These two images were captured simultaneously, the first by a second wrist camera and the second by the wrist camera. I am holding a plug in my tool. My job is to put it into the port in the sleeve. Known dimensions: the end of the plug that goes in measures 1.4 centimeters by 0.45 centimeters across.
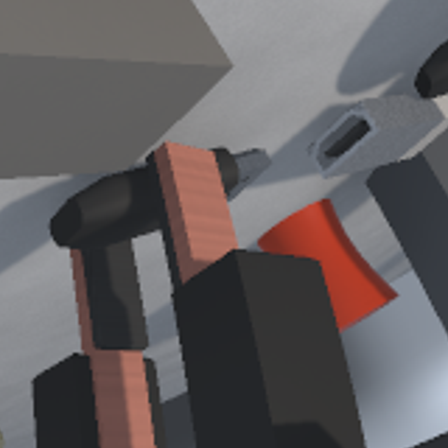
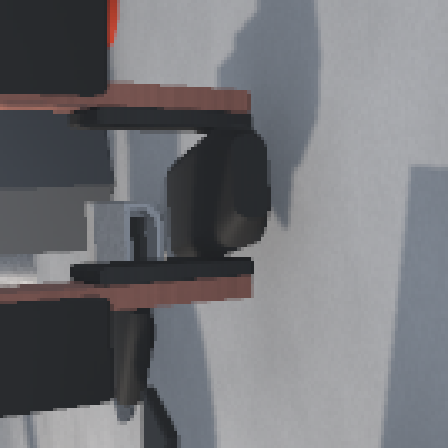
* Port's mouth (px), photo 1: (341, 140)
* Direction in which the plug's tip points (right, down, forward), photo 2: [-0.37, 0.14, 0.92]
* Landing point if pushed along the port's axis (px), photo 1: (322, 157)
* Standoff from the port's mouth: 27.0 mm
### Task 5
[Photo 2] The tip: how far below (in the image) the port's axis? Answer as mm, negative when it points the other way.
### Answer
-6.0
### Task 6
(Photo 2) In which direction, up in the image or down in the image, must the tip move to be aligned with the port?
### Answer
Down
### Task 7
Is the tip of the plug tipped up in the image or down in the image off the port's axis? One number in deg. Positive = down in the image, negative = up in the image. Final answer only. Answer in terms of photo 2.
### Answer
9
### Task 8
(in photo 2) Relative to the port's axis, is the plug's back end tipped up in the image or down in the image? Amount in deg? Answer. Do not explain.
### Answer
9 degrees up
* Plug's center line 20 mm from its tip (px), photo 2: (208, 200)
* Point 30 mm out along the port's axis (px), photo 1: (257, 154)
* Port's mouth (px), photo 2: (144, 246)
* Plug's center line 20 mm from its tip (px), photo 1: (165, 196)
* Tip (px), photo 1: (246, 172)
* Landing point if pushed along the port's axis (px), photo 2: (142, 216)
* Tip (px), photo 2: (177, 219)
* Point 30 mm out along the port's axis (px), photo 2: (184, 255)
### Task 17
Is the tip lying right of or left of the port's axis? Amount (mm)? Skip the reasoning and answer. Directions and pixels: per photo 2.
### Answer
0.4 mm left
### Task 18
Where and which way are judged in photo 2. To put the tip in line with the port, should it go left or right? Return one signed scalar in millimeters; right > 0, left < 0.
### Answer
0.4
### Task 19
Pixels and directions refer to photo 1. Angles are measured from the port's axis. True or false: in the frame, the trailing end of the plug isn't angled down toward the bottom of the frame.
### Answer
False
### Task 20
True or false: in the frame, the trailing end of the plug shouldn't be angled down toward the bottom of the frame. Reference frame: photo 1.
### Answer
True
